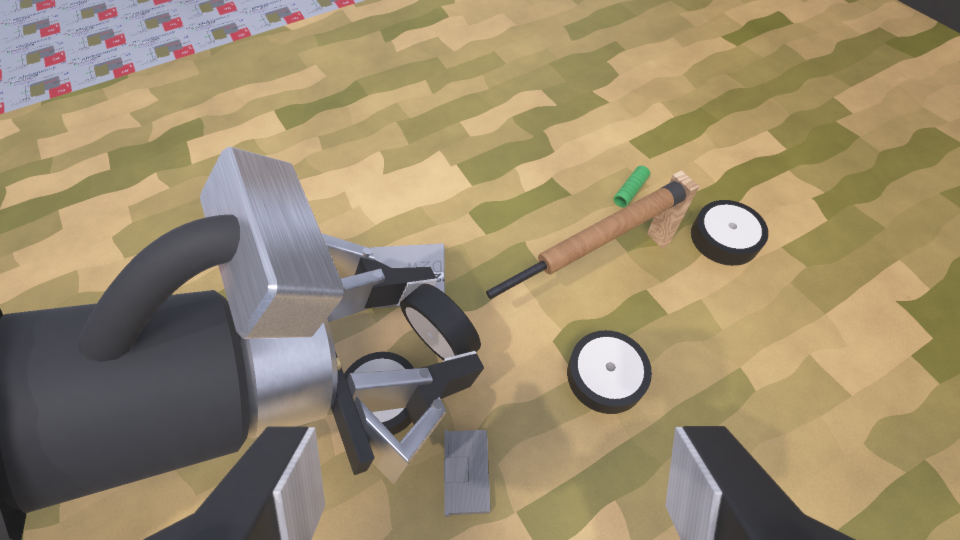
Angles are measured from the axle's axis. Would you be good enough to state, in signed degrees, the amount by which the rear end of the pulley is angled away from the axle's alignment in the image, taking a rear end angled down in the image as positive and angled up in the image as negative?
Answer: +13°
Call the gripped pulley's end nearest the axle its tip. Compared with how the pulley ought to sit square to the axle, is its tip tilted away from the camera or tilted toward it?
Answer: Away from the camera
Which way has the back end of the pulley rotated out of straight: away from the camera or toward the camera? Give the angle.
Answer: Toward the camera, 7°
